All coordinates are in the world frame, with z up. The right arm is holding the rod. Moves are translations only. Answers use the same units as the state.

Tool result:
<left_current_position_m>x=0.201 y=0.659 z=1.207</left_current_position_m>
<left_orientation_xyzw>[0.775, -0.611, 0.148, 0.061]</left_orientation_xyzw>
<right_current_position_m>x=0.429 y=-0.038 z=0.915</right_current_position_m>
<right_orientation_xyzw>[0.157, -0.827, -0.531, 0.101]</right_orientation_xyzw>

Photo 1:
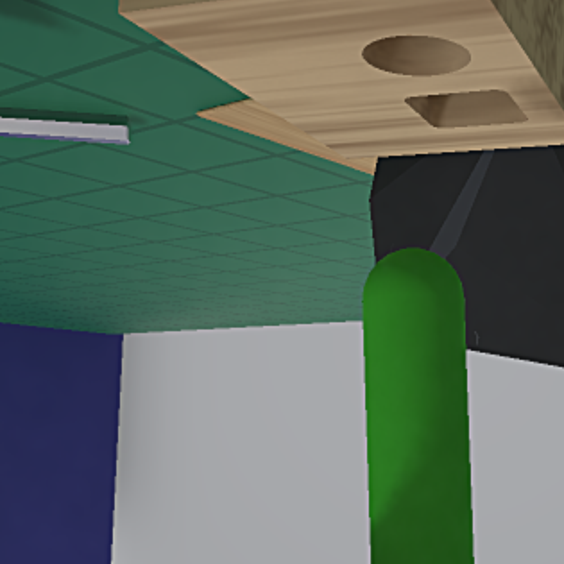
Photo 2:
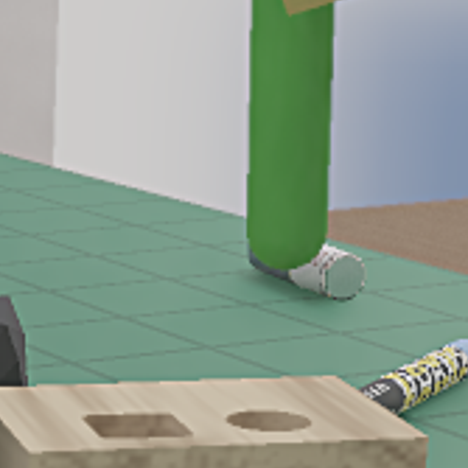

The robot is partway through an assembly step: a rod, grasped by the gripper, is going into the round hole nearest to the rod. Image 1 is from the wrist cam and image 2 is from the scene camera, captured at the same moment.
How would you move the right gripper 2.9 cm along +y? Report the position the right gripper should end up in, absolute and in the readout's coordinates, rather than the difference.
x=0.429 y=-0.009 z=0.915
